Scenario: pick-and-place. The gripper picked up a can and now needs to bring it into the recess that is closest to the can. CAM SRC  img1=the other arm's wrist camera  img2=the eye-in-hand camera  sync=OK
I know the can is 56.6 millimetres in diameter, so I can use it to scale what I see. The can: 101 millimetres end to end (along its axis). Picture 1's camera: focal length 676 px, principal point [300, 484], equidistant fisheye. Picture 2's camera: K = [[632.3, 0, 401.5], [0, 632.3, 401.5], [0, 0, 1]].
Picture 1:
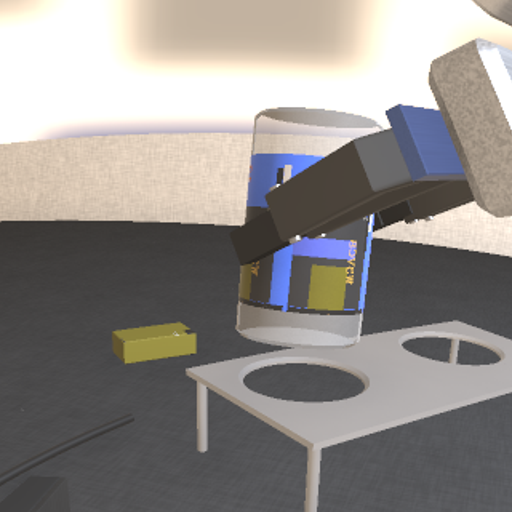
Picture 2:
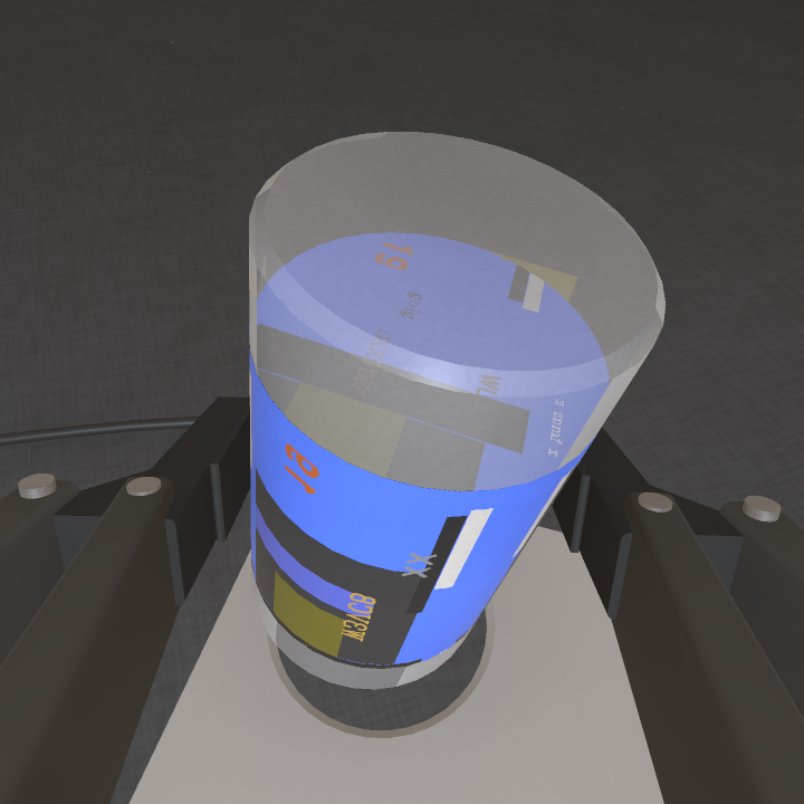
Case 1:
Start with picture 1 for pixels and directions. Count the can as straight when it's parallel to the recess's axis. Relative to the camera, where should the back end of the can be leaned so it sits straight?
Toward the camera

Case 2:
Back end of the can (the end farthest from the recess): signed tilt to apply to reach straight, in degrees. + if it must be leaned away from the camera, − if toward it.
-7°

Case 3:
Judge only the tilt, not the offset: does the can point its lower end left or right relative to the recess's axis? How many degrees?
Left, 3°

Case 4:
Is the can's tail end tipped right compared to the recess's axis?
Yes

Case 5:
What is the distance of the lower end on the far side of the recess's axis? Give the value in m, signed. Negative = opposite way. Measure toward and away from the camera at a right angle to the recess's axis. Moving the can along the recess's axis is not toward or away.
-0.0023

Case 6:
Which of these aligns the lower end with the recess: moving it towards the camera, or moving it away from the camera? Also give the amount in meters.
Away, 0.0023 m

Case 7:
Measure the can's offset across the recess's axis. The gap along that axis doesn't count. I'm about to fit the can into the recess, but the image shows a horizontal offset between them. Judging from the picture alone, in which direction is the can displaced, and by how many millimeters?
Left, 4.1 mm.

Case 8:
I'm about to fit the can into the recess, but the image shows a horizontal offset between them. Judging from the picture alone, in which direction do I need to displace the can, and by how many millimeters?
Right, 4.1 mm.
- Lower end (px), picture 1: [297, 337]
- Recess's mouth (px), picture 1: [304, 377]
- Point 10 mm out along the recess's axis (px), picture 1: [305, 357]
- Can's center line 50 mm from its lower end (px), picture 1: [308, 228]
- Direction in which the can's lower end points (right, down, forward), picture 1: [-0.10, 0.92, 0.38]
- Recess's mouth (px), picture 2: [382, 612]
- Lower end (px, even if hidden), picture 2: [367, 573]
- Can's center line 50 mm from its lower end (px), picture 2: [401, 454]
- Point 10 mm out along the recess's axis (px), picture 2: [383, 597]
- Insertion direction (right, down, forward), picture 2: [-0.05, 0.64, 0.77]
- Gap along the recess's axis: 0.0203 m
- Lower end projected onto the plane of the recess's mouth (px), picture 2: [366, 605]
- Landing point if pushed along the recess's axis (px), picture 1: [295, 378]

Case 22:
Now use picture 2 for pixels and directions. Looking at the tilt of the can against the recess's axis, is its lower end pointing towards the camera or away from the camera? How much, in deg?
Towards, 2°

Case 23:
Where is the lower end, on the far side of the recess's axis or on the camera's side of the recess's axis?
Far side
